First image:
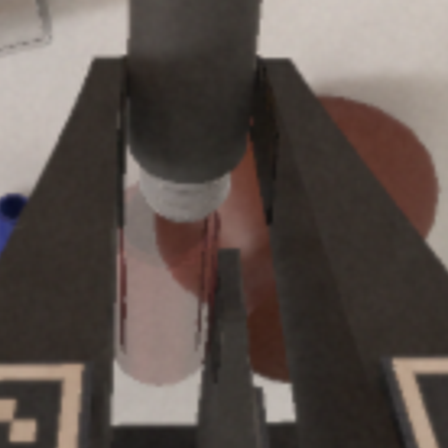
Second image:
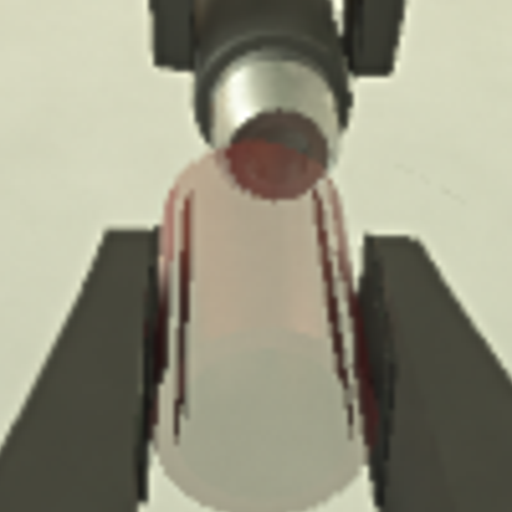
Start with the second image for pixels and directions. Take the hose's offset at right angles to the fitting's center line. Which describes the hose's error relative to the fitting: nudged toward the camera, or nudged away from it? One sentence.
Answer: It's nudged away from the camera.

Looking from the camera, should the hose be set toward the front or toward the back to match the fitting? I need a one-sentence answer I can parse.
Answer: It should be set toward the front.

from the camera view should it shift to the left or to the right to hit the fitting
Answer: to the right
